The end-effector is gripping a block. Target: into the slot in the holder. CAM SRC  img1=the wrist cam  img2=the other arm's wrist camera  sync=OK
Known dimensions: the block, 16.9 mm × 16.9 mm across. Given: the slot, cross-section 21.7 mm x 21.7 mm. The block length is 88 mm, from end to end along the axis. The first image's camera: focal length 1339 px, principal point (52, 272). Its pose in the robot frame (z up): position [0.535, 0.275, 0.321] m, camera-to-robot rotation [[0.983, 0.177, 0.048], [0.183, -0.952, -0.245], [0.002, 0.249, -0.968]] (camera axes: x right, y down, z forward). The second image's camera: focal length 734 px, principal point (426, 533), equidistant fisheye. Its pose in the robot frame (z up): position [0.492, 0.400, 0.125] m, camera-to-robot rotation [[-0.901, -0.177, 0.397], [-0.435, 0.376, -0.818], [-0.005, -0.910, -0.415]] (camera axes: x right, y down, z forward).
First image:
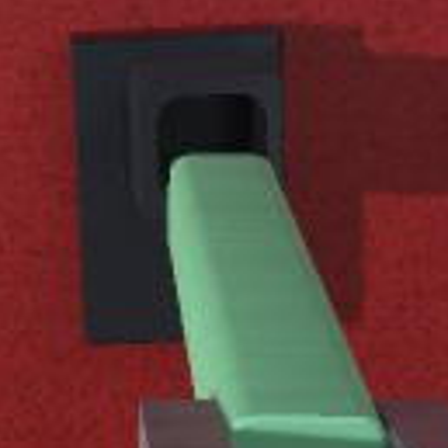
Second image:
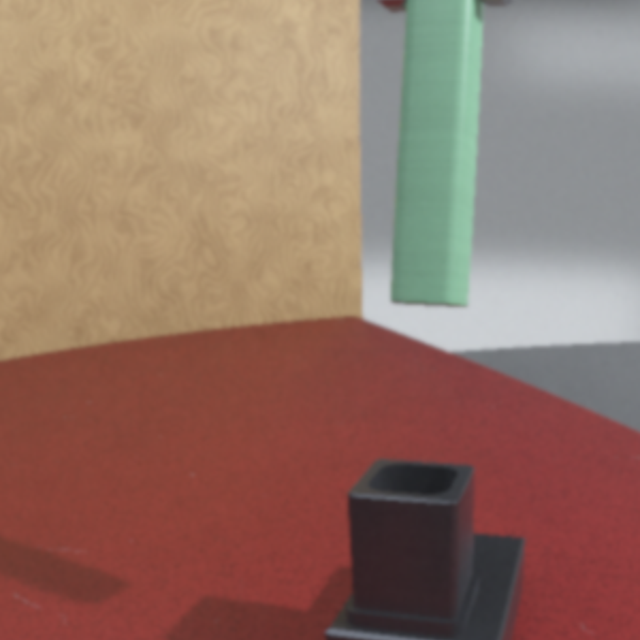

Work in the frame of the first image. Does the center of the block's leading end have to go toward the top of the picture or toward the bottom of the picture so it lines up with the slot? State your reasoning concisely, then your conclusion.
Tip at (219, 203), slot at (212, 149)
Gap along the axis ≈ 45.3 mm
Pushed straight in, it lands at (191, 157)
Its miss has a component of 8.2 px toward the bottom of the picture
Scale that way ≈ 5.01 px/mm
Offset = 8.2 / 5.01 = 1.6 mm
Answer: up
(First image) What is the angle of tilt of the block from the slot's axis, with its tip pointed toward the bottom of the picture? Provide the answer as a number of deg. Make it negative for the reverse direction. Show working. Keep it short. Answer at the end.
Tip at (219, 203)
50 mm back along its center line: (257, 332)
If it were straight, that would be at (267, 280)
The difference has a component of 53.2 px toward the bottom of the picture
At about 7.41 px/mm, that's 53.2 / 7.41 = 7.2 mm
Its rear end leans asin(7.2 / 50) = 8° that way, so its tip points toward the top of the picture
Answer: -8
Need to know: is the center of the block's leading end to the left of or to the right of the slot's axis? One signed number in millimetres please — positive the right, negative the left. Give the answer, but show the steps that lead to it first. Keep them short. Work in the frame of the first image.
Tip at (219, 203), slot at (212, 149)
Gap along the axis ≈ 45.3 mm
Pushed straight in, it lands at (191, 157)
Its miss has a component of 20.5 px to the left
Scale that way ≈ 5.05 px/mm
Offset = 20.5 / 5.05 = 4.1 mm
Answer: -4.1
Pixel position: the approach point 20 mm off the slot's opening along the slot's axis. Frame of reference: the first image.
(225, 166)
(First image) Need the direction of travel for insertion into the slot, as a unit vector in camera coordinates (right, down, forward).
[0.00, -0.25, 0.97]
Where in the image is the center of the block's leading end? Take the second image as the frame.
(429, 305)
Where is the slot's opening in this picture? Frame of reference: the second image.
(413, 478)
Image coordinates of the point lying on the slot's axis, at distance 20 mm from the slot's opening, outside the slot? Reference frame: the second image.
(412, 404)
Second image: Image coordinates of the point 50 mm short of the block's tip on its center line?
(440, 110)
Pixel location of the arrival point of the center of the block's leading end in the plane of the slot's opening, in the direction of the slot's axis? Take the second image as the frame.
(430, 477)
